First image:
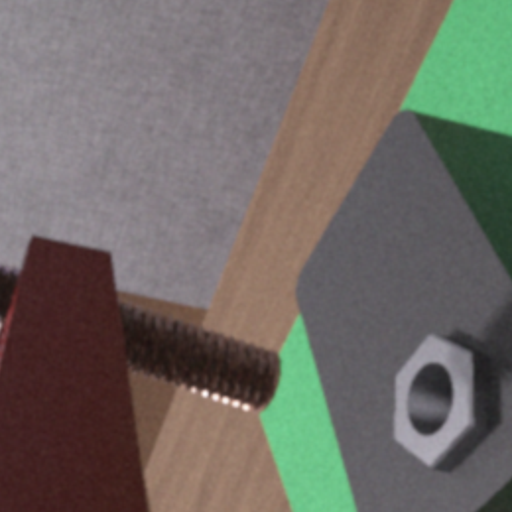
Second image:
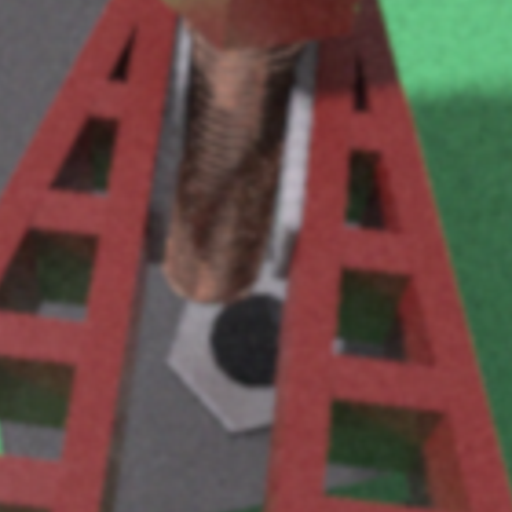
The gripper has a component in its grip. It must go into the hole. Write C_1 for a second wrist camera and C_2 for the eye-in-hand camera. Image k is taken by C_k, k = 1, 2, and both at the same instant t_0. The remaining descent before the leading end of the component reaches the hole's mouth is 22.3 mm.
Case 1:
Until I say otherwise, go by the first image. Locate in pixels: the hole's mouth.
(429, 398)

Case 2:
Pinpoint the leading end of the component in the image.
(267, 382)

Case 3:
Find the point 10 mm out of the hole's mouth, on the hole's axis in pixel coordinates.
(365, 385)

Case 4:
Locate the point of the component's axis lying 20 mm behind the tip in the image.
(140, 340)

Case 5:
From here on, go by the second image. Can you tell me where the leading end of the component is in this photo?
(211, 261)

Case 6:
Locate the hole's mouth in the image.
(258, 340)

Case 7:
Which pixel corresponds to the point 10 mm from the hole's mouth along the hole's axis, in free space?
(264, 311)

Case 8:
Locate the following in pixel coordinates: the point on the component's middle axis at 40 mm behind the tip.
(248, 18)

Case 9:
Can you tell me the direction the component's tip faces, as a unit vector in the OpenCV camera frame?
[-0.07, 0.59, 0.81]

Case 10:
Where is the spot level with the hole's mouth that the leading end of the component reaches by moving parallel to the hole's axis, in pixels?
(204, 331)

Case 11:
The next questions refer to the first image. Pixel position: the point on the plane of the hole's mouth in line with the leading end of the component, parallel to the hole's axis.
(405, 410)

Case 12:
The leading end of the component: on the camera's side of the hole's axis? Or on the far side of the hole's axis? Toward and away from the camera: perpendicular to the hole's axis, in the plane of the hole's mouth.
far side

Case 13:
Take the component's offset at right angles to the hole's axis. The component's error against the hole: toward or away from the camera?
Away

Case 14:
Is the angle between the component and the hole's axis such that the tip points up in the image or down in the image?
down

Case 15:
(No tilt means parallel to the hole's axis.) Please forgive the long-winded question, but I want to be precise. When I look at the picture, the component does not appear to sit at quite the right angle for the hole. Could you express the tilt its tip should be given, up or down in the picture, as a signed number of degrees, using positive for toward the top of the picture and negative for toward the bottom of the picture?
+7°

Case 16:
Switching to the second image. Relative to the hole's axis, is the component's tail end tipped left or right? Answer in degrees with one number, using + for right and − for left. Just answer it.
1

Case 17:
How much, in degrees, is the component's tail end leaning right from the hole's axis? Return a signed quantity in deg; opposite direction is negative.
1
